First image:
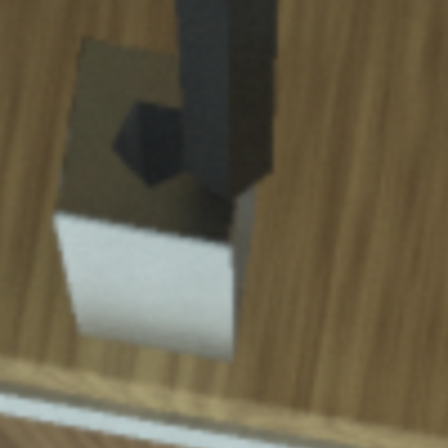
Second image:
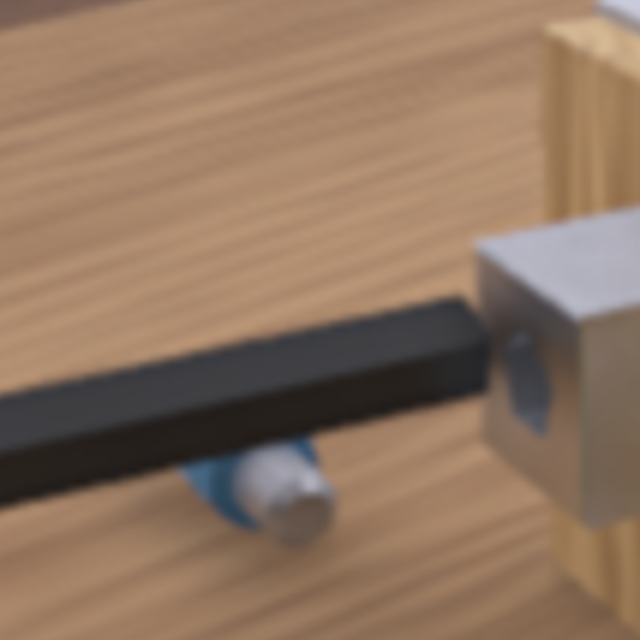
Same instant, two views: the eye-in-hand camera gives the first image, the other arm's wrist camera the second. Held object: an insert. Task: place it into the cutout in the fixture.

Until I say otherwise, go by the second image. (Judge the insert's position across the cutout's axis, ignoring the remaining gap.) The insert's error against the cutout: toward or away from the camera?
Away
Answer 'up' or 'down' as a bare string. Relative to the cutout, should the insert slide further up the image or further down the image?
down
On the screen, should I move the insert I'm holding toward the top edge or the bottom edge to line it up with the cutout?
bottom
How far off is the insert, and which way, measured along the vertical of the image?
4.9 mm toward the top
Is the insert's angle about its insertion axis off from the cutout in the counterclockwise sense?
Yes.
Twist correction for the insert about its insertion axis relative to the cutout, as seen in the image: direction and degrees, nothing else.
clockwise 10°
